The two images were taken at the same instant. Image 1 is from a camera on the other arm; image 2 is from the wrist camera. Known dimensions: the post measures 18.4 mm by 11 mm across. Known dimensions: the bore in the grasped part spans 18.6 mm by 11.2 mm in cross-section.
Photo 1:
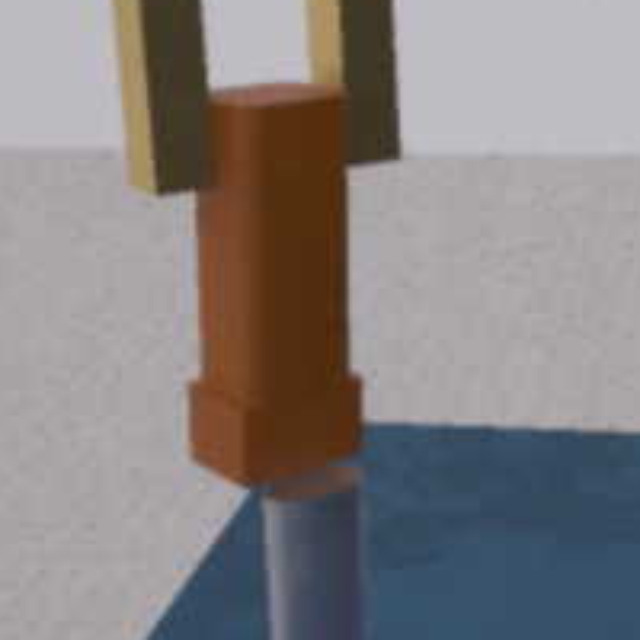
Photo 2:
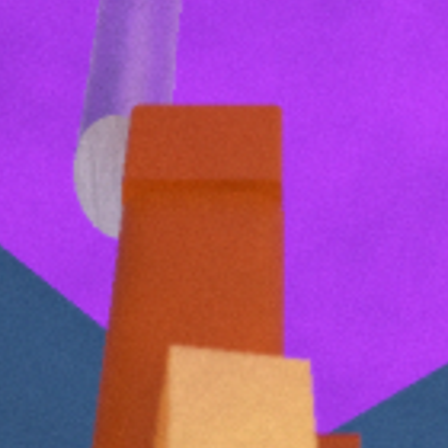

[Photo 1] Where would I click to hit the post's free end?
[313, 483]
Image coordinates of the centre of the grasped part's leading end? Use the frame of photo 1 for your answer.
[277, 456]
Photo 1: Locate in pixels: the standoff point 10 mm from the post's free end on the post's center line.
[311, 426]
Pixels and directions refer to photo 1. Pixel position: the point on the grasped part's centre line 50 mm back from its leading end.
[271, 168]
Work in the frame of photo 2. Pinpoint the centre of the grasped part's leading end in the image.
[209, 188]
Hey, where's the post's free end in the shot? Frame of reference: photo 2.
[119, 179]
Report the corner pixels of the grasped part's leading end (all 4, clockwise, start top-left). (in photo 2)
[130, 102], [283, 102], [283, 267], [142, 266]
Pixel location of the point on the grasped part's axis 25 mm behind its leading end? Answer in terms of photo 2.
[200, 335]
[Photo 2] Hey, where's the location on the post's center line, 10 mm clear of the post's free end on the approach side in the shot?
[113, 231]
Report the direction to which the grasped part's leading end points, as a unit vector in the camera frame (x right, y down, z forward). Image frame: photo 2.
[0.04, -0.68, 0.74]
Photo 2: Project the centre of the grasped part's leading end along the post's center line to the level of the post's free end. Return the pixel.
[210, 180]
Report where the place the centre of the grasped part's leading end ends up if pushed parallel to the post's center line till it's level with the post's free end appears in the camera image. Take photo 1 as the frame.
[278, 464]
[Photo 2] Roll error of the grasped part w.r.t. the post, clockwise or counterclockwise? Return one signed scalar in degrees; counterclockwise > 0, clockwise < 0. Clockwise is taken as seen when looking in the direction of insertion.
1
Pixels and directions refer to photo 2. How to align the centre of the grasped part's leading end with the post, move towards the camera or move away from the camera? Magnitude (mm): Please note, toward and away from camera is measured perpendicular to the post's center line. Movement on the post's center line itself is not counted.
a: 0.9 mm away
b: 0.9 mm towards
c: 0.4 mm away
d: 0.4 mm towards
a
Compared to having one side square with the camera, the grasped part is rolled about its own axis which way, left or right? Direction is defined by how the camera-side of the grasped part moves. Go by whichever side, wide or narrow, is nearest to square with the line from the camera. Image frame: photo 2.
left
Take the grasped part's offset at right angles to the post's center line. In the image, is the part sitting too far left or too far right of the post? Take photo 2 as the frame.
Right
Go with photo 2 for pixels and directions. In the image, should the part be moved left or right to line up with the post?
Left
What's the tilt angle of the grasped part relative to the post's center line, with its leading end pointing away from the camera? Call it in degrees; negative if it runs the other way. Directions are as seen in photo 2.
-2
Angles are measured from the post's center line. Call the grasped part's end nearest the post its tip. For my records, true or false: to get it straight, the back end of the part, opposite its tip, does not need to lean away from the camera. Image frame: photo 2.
True
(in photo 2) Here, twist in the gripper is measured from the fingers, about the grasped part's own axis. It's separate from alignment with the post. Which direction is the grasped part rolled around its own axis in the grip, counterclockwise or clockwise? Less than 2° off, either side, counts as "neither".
counterclockwise
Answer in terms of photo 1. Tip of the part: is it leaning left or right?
Left.
